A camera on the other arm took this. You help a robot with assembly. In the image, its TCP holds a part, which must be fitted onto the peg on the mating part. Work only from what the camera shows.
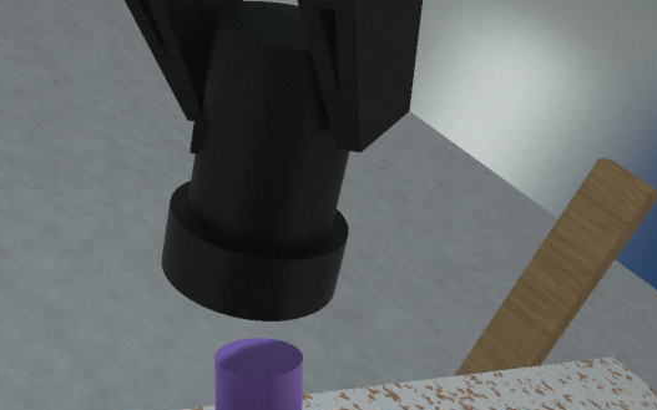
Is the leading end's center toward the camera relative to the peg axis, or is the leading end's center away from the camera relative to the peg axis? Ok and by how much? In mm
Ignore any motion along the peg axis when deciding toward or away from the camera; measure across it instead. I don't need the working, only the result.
toward, 2 mm

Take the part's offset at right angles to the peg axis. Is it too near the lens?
Yes

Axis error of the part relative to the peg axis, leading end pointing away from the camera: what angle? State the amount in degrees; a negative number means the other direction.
9.2

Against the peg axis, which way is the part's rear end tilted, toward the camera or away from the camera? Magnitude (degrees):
toward, 9.2°

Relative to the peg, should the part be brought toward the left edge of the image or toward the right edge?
It should be brought toward the right edge.

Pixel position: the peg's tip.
[258, 356]

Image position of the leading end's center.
[248, 273]

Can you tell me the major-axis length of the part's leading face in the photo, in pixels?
175 px

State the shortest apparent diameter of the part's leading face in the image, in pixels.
88 px

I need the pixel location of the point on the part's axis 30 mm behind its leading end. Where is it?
[291, 50]

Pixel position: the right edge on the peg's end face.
[302, 356]

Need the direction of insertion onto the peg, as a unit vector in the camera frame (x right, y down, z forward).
[0.00, 0.95, 0.30]

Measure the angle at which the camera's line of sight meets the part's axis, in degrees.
60.2°

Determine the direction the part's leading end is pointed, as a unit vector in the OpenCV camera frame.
[-0.17, 0.88, 0.44]

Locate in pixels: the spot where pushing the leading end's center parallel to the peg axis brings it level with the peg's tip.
[248, 363]
